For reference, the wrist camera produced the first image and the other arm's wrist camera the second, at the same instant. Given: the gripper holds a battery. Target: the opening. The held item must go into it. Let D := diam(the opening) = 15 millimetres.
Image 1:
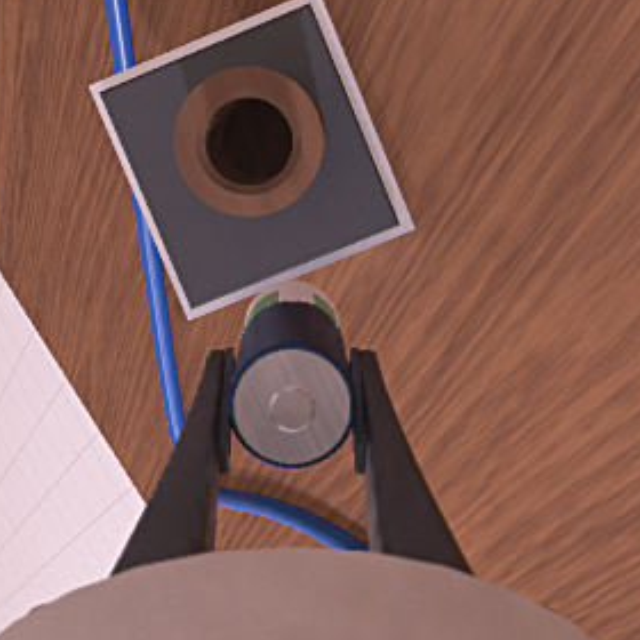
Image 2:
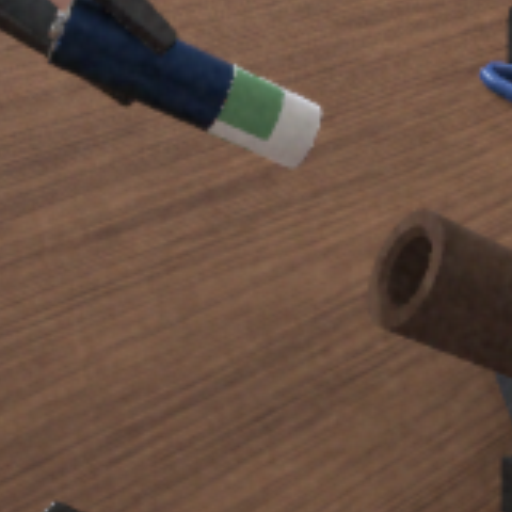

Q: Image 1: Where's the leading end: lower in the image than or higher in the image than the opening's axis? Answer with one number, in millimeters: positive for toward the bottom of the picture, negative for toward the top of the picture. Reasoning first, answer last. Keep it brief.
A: Leading end at [292, 326], opening at [248, 141]
Gap along the axis ≈ 20.8 mm
Pushed straight in, it lands at [297, 304]
Its miss has a component of 162.3 px toward the bottom of the picture
Scale that way ≈ 5.89 px/mm
Offset = 162.3 / 5.89 = 27.6 mm
=> 27.6
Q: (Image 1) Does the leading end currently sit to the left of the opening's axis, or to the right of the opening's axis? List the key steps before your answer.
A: Leading end at [292, 326], opening at [248, 141]
Gap along the axis ≈ 20.8 mm
Pushed straight in, it lands at [297, 304]
Its miss has a component of 48.6 px to the right
Scale that way ≈ 5.9 px/mm
Offset = 48.6 / 5.9 = 8.2 mm
=> right
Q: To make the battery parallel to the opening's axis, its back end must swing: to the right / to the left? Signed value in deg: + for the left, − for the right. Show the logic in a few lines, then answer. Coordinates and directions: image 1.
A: Leading end at [292, 326]
50 mm back along its center line: [292, 407]
If it were straight, that would be at [273, 406]
The difference has a component of 18.7 px to the right
At about 9.05 px/mm, that's 18.7 / 9.05 = 2.1 mm
Its back end leans asin(2.1 / 50) = 2° that way, so its leading end points to the left
=> 2
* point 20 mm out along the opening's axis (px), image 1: [237, 144]
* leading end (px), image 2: [305, 137]
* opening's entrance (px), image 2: [403, 268]
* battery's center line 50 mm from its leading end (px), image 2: [60, 26]
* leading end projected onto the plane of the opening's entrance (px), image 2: [387, 177]
